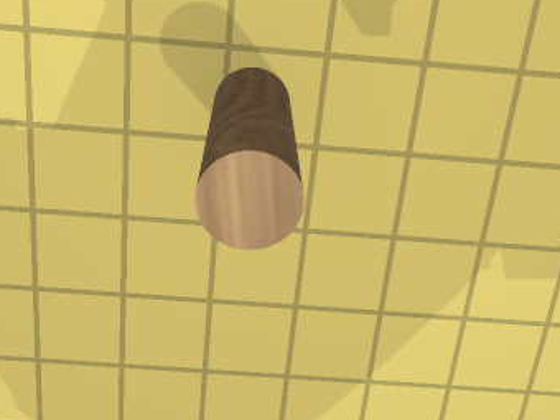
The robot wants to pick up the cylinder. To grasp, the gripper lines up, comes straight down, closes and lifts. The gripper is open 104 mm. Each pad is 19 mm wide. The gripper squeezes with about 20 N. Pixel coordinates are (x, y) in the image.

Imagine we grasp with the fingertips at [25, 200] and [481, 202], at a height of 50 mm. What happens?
It's held firmly, and lifts cleanly.
